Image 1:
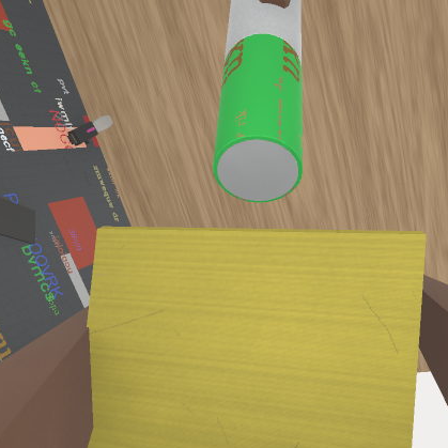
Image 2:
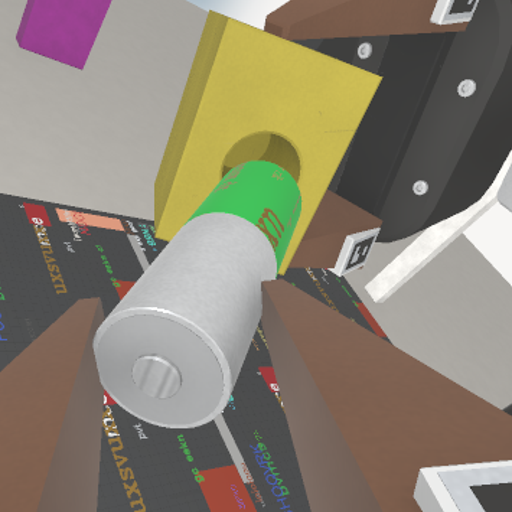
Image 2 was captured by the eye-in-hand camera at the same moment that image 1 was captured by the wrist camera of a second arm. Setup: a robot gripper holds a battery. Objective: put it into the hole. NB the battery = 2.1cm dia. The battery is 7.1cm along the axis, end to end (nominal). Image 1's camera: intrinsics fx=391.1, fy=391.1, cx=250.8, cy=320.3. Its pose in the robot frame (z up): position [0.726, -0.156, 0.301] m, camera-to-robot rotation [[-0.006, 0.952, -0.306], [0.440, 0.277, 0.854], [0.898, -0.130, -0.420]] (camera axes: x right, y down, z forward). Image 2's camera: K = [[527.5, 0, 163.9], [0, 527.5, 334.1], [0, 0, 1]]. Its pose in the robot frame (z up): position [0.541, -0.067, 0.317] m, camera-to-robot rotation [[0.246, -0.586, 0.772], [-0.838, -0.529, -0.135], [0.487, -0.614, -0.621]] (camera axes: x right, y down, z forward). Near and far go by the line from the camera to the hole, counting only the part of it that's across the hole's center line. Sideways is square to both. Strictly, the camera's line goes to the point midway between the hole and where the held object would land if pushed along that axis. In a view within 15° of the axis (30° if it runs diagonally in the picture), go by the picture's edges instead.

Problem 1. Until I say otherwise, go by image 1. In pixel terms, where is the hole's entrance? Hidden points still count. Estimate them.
(256, 253)
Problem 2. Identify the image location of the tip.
(257, 173)
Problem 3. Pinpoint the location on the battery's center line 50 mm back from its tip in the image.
(264, 39)
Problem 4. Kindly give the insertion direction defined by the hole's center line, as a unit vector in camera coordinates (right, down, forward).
[-0.09, 1.00, -0.05]
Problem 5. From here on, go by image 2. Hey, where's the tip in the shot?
(257, 203)
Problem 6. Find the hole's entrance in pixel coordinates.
(261, 174)
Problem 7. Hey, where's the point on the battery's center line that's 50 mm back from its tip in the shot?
(198, 304)
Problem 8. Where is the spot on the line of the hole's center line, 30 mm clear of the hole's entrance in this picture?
(284, 214)
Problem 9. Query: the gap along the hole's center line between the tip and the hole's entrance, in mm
19.6 mm
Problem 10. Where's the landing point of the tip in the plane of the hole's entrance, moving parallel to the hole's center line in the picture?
(245, 178)
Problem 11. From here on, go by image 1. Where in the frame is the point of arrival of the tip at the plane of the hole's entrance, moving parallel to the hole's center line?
(250, 256)
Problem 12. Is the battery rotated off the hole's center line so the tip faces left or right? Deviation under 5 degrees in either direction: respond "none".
none
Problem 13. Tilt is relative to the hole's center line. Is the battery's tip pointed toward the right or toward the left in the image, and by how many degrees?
Toward the right, 2°
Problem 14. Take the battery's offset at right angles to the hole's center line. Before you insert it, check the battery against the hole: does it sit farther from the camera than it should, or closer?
Farther
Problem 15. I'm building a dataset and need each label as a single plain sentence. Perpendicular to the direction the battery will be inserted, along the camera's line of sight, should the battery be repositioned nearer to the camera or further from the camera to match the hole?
It should be repositioned nearer to the camera.
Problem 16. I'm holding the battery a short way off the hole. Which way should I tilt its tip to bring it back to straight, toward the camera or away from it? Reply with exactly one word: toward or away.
away
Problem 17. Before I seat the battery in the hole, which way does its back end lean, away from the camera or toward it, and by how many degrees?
Away from the camera, by 21 degrees.
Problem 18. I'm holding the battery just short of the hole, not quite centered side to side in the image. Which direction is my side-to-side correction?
Rightward.
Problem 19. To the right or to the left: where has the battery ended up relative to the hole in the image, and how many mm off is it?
To the left, 1.3 mm
